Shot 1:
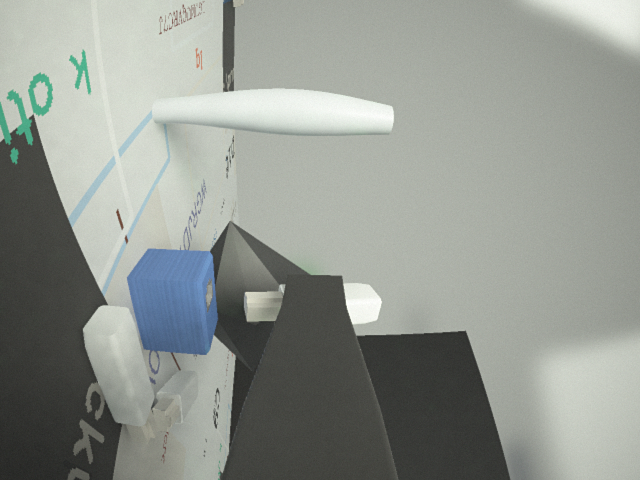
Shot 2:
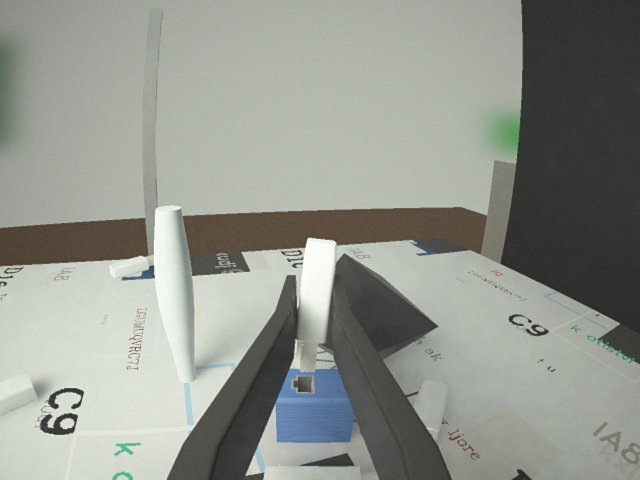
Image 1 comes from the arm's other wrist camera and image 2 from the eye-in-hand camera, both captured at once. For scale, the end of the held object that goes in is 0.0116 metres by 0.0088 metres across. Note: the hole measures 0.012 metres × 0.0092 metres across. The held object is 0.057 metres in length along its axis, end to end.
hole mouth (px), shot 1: (209, 295)
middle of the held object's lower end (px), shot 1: (245, 306)
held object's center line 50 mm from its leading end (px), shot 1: (358, 303)
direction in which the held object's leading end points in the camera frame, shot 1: [-0.95, -0.02, -0.31]
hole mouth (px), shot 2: (305, 384)
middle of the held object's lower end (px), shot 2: (307, 366)
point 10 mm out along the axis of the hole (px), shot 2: (305, 368)
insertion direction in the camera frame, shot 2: [-0.05, 0.96, 0.28]
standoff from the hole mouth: 16.1 mm
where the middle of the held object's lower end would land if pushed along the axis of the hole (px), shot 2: (306, 392)
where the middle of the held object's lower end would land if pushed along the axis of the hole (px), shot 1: (206, 304)

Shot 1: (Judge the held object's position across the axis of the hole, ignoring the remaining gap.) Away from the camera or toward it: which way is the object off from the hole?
toward

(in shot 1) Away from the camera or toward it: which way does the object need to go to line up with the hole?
away

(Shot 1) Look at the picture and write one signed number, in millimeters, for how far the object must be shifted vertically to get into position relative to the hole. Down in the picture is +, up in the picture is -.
-3.9 mm

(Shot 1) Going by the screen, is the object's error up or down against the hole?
The error is down on the screen.

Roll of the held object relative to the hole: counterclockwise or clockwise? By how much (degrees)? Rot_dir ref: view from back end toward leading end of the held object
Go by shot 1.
clockwise, 3°

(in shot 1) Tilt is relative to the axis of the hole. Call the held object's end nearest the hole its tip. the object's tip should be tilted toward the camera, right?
no

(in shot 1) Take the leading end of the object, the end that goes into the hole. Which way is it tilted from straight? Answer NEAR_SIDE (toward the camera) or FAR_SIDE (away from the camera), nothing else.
NEAR_SIDE

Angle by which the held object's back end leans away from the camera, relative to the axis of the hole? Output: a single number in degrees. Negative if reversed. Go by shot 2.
11

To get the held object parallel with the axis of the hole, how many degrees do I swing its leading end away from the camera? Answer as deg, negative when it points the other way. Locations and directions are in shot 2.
11
